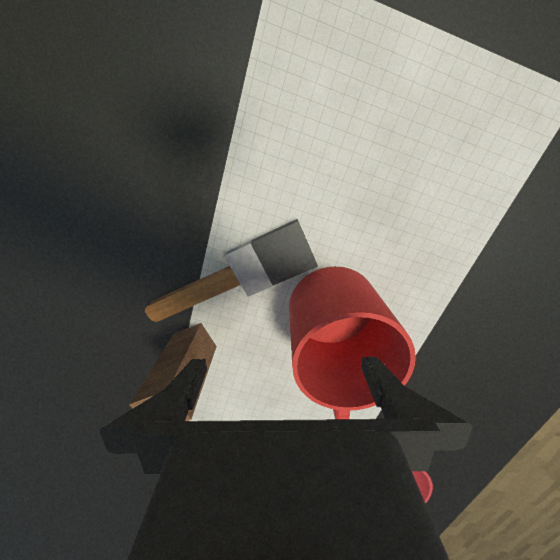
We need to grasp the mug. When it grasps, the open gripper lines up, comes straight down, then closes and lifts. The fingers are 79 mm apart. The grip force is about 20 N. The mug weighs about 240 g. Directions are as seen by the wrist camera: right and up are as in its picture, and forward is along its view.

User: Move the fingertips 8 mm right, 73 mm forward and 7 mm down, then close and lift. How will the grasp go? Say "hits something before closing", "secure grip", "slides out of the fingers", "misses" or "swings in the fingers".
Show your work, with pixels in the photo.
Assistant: Open fingertips: (242, 344) and (344, 343)
Their height above the table: 66 mm
Way in: clear.
The fingers overlap it by 21 mm from their tips.
Width at the pads: 3 mm
Once gripped, the pads press on it head-on.
Weight: about 240 g
Center of mass: (338, 332), 42 mm horizontally from the middle of where it's gripped
The pads can hold that.
Answer: secure grip

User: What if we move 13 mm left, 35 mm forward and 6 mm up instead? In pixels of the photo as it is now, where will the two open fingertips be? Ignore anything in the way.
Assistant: (200, 337) and (324, 336)

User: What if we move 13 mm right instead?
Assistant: (232, 363) and (387, 361)

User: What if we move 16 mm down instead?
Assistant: (207, 395) and (361, 393)

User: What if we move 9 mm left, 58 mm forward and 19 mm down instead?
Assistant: (216, 365) and (325, 364)
